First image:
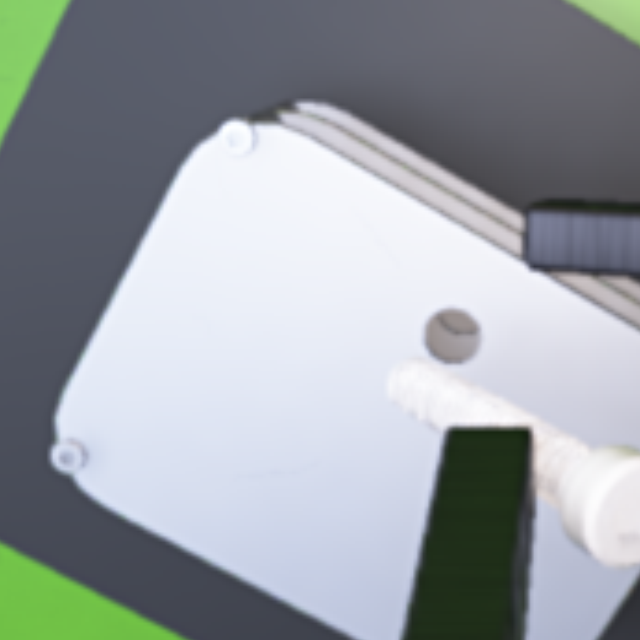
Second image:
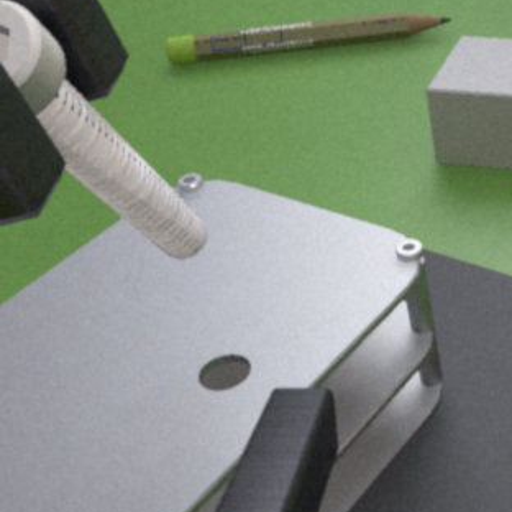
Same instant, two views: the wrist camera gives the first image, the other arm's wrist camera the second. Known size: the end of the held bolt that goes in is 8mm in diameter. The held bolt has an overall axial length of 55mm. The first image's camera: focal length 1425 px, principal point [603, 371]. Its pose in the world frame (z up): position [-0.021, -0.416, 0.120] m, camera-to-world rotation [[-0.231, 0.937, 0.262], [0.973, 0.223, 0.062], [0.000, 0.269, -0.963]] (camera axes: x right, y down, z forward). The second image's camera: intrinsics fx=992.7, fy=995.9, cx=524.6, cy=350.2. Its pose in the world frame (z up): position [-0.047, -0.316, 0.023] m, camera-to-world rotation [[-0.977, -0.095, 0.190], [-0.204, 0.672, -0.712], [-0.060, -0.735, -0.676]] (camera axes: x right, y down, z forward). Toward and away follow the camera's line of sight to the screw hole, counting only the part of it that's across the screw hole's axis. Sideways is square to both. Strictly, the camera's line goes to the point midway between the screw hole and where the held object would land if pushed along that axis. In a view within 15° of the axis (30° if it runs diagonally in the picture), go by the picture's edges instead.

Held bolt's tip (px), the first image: [413, 383]
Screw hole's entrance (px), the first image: [452, 336]
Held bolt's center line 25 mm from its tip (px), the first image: [501, 435]
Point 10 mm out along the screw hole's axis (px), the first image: [445, 352]
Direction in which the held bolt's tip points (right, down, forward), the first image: [-0.54, -0.25, 0.80]
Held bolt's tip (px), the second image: [184, 236]
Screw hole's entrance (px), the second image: [224, 372]
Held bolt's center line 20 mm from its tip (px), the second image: [127, 184]
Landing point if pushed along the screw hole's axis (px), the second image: [229, 362]
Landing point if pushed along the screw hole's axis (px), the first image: [435, 334]
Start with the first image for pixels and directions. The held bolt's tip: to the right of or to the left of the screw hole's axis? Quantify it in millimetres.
2 mm left
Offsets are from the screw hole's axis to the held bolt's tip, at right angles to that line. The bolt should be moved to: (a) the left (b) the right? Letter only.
b
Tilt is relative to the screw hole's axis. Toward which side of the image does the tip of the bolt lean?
Left
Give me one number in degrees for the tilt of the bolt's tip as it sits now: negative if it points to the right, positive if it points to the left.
+30°
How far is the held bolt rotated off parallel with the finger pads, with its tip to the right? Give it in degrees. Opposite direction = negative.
-33
